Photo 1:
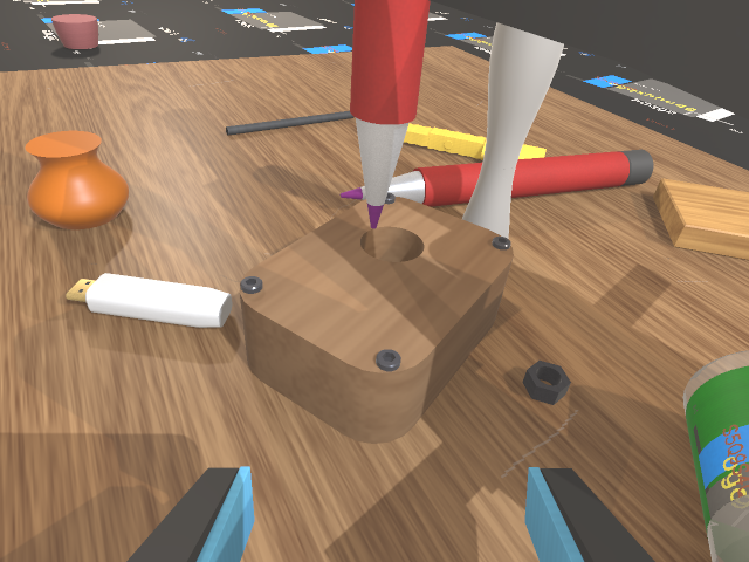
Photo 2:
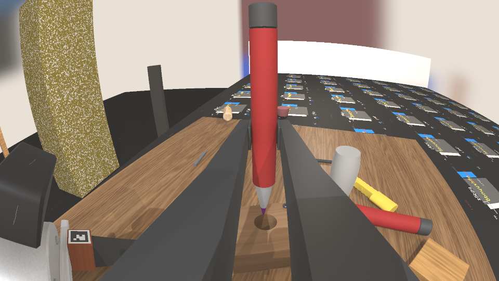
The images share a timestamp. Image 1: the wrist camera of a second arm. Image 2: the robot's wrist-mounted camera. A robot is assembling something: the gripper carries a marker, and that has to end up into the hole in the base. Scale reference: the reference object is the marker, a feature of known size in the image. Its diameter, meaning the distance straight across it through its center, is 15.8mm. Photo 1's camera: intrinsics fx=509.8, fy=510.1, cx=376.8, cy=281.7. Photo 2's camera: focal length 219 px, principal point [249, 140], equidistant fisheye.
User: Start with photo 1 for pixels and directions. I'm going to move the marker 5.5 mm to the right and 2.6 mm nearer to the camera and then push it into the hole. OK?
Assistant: Yes. It's already straight, so go ahead.
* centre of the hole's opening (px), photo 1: [392, 243]
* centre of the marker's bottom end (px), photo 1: [373, 227]
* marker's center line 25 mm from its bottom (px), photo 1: [380, 140]
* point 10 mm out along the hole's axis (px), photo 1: [395, 211]
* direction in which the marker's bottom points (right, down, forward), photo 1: [-0.08, 0.79, 0.60]
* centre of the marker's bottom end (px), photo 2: [263, 213]
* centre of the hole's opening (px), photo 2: [265, 221]
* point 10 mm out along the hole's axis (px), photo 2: [265, 212]
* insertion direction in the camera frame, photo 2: [0.03, 0.91, 0.42]
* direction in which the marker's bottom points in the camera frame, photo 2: [0.03, 0.91, 0.42]
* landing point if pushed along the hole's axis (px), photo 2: [263, 216]
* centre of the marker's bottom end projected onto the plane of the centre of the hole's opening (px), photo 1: [372, 236]
